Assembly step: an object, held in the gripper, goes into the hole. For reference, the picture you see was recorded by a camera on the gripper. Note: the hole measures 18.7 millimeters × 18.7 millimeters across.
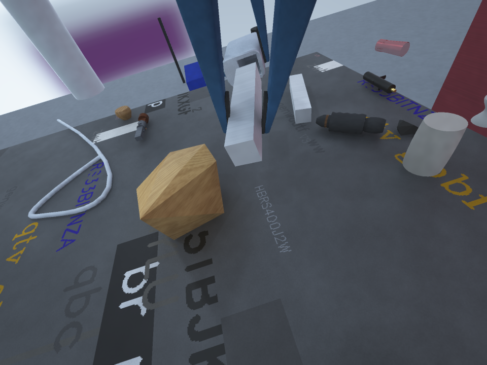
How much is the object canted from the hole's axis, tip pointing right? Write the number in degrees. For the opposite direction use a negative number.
0
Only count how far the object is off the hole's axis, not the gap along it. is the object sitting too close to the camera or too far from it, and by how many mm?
too close to the camera, 6 mm
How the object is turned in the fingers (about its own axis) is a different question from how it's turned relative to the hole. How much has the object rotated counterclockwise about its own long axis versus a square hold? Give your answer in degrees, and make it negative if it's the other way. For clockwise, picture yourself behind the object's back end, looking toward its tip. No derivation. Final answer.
19
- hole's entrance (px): (249, 67)
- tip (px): (249, 75)
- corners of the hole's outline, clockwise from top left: (237, 61), (256, 54), (261, 74), (243, 79)
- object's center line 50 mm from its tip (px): (246, 108)
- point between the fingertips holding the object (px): (246, 130)
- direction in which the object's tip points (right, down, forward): [0.05, -0.79, 0.61]
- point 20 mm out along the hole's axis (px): (248, 77)
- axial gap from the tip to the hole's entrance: 27 mm
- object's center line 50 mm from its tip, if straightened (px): (246, 108)
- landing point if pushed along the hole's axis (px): (250, 61)
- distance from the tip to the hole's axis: 6 mm
